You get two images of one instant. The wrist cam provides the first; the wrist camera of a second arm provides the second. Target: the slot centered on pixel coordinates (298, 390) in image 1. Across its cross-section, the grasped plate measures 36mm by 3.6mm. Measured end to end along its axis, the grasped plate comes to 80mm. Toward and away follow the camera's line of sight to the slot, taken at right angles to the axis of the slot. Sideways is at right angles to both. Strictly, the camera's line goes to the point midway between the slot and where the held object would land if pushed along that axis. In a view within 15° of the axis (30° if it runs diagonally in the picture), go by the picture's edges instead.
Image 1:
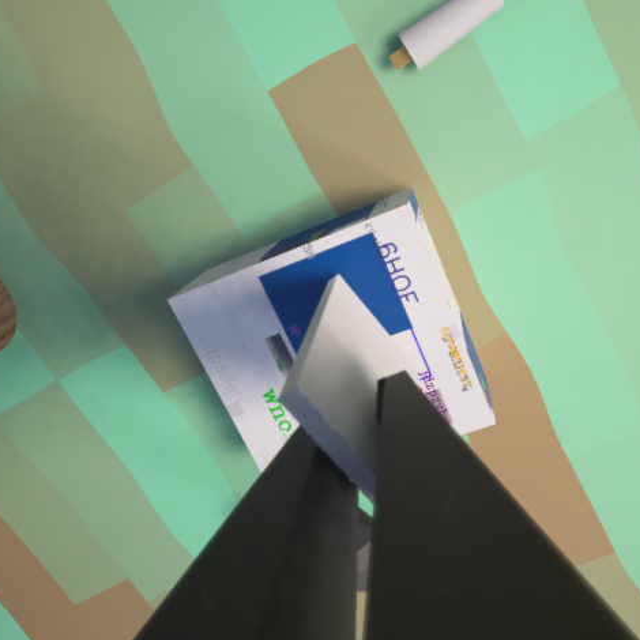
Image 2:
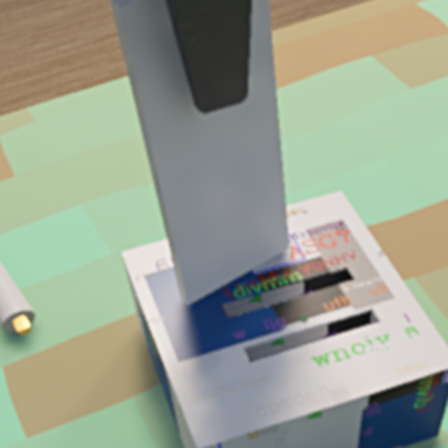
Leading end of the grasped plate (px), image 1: (373, 325)
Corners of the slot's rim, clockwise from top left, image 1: (263, 339), (279, 333), (331, 439), (316, 444)
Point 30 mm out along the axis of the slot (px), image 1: (273, 446)
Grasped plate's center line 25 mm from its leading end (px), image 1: (372, 355)
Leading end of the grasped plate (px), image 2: (236, 273)
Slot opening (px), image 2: (312, 334)
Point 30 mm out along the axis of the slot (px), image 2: (315, 250)
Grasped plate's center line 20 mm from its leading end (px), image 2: (227, 215)
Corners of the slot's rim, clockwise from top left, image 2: (243, 348), (372, 308), (380, 321), (249, 362)
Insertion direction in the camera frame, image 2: [0.05, 0.58, 0.81]
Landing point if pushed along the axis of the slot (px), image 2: (236, 274)
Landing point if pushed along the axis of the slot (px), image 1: (374, 325)

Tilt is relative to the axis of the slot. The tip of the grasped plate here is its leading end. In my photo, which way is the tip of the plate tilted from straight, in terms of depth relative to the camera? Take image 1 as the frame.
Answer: Away from the camera

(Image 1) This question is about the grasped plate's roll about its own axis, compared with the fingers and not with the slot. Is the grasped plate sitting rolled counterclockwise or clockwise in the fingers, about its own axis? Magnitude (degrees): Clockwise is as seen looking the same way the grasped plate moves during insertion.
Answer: Counterclockwise, 16°

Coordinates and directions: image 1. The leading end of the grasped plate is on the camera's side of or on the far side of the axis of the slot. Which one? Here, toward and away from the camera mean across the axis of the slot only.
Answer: Camera's side

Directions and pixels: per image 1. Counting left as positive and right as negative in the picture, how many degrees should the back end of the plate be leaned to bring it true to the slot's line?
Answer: 2°

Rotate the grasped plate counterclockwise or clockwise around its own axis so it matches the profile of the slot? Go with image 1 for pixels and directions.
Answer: Clockwise

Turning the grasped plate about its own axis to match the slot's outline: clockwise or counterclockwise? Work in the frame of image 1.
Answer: Clockwise

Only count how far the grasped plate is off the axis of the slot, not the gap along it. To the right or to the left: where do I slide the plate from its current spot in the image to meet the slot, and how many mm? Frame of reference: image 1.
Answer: To the left, 14.1 mm

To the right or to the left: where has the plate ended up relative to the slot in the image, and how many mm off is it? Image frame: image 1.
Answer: To the right, 14.1 mm

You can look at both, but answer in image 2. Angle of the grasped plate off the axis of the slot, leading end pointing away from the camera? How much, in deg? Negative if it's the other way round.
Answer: -4

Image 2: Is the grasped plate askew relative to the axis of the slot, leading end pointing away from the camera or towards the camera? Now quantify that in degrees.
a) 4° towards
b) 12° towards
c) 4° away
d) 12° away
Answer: a
